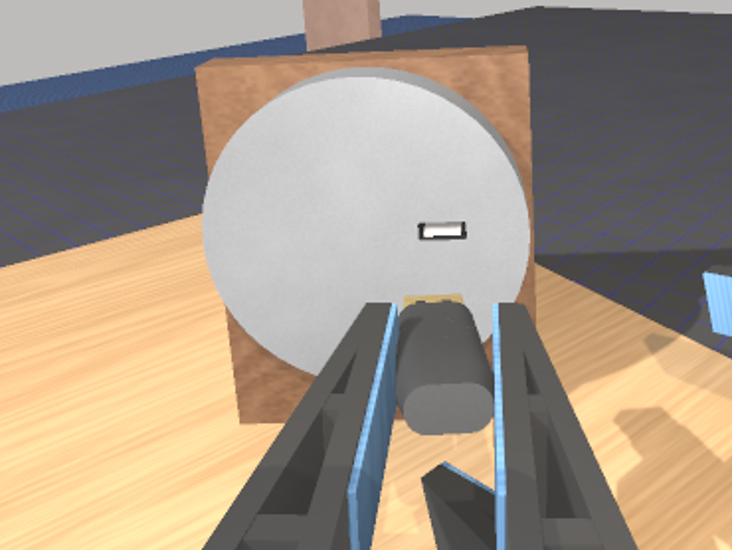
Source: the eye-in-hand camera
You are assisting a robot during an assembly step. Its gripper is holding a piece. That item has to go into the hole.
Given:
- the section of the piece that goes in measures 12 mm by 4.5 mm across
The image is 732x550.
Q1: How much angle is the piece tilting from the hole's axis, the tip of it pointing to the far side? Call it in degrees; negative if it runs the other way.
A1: 15
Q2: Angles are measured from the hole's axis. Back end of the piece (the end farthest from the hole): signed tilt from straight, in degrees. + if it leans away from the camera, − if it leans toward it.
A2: -15°
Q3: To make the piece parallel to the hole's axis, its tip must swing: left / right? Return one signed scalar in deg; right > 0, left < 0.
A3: 4
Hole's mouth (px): (442, 231)
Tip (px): (432, 305)
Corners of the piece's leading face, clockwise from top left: (403, 295), (461, 293), (461, 315), (403, 317)
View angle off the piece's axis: 15°
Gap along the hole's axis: 37.9 mm
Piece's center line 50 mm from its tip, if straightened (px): (408, 488)
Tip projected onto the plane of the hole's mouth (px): (442, 230)
